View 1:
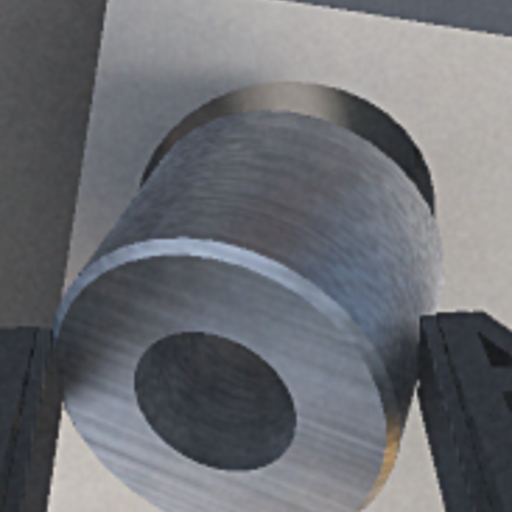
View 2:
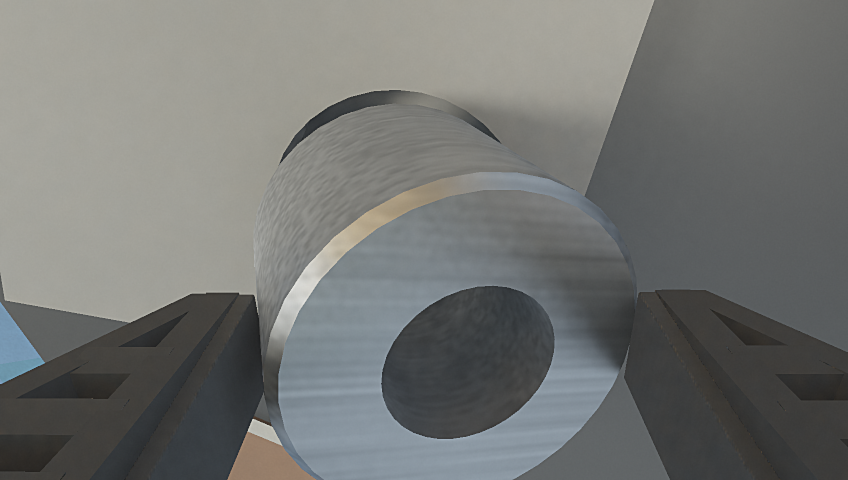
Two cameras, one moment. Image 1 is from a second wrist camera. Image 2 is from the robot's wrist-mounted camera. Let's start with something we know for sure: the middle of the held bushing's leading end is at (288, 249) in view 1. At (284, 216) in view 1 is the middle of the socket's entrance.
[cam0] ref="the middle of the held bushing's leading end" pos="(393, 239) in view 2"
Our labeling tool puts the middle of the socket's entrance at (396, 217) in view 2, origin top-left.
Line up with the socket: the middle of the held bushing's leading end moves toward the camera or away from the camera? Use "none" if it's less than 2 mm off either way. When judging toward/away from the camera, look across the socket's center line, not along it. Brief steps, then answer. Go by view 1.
View 1: leading end at (288, 249), socket at (284, 216)
View 2: leading end at (393, 239), socket at (396, 217)
Let g be the gap along the axis, d the offset away from view 1's camera, and s the offset to the right in view 1
s ≈ -0.1 mm
In view 1 it looks 4.0 mm out along the axis: 0.53 g + 0.85 d = 4.0
In view 2 it looks 3.2 mm out along the axis: 0.41 g - 0.87 d + 0.26 s = 3.2
Solving: g = 7.7 mm, d = -0.1 mm
Final answer: none

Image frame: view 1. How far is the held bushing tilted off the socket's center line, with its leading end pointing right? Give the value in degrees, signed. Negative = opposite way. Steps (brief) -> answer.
Leading end at (288, 249)
20 mm back along its center line: (240, 347)
If it were straight, that would be at (300, 351)
The difference has a component of 59.1 px left
At about 9.1 px/mm, that's 59.1 / 9.1 = 6.5 mm
Its back end leans asin(6.5 / 20) = 19° that way, so its leading end points right
Final answer: 19
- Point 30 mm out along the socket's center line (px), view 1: (302, 365)
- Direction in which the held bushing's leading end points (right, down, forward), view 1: [0.35, -0.41, 0.84]
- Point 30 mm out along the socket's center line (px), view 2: (376, 332)
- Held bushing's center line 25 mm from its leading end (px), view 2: (454, 339)
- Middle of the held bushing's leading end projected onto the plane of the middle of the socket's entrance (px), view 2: (397, 217)
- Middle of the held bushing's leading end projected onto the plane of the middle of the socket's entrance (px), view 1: (284, 216)
